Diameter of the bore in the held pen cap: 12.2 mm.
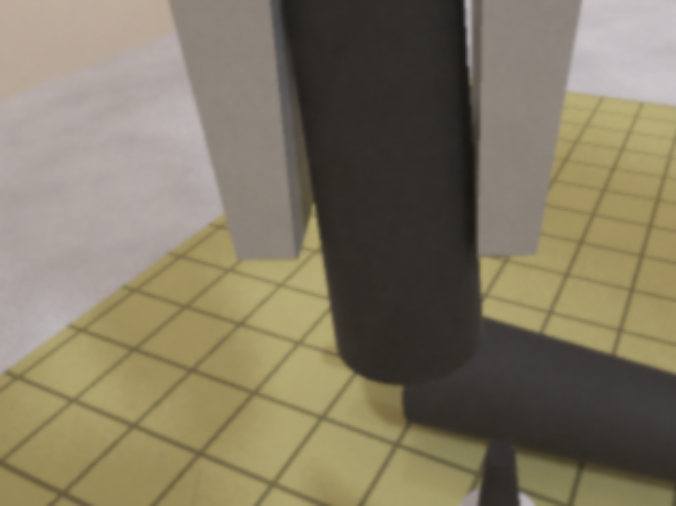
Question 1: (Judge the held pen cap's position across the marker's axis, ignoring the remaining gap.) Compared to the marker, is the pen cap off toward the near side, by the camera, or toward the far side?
Toward the near side, 1.0 mm.

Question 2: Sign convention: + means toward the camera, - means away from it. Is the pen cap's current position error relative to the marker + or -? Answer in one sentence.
The error is +.

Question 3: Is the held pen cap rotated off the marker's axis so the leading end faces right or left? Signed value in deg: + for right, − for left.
+3

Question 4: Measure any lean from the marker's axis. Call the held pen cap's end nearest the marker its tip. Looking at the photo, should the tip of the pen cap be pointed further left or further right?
It should be pointed further left.

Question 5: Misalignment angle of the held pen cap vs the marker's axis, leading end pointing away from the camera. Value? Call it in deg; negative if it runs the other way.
+1
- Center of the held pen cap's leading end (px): [409, 332]
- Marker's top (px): [500, 454]
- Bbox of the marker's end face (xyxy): [485, 441, 515, 466]
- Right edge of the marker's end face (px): [515, 454]
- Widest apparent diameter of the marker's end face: 30 px
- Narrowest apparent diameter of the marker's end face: 25 px
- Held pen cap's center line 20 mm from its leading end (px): [390, 151]
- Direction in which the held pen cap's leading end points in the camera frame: [0.07, 0.92, 0.37]
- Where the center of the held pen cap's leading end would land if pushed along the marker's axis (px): [412, 459]
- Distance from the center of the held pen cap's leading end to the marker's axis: 9.5 mm
